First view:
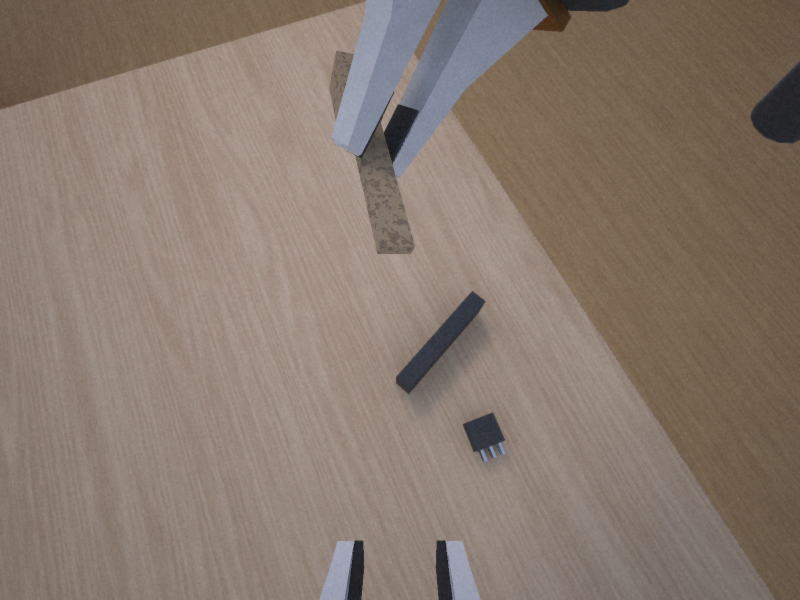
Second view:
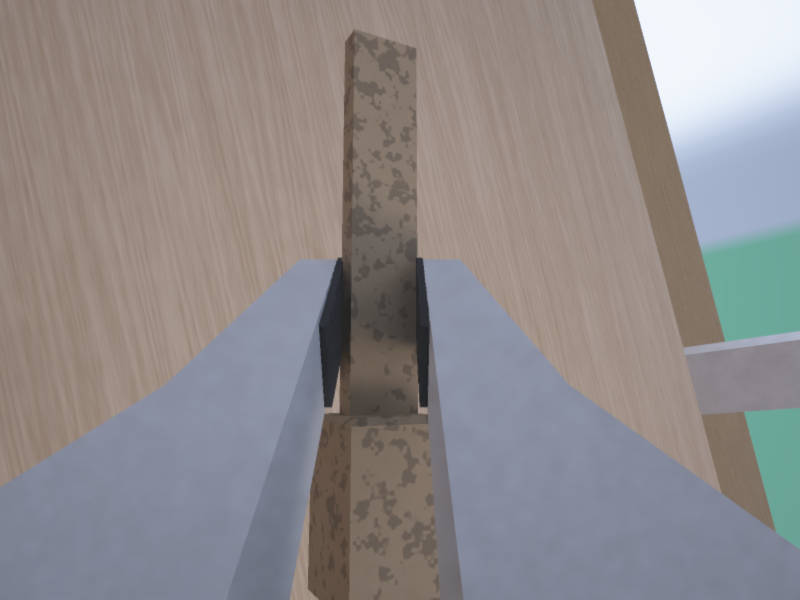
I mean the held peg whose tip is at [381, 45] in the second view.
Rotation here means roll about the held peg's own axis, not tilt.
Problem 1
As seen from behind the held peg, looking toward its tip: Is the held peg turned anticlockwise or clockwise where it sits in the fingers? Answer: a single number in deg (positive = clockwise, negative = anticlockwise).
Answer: 28
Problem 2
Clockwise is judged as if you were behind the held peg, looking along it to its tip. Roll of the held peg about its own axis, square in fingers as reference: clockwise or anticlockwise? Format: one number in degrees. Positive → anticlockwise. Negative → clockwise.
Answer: -28
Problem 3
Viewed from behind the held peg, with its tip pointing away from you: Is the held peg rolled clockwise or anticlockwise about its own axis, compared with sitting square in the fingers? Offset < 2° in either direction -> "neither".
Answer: clockwise
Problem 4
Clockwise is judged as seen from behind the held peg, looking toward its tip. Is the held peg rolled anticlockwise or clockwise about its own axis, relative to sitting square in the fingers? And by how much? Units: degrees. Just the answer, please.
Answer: clockwise, 28°
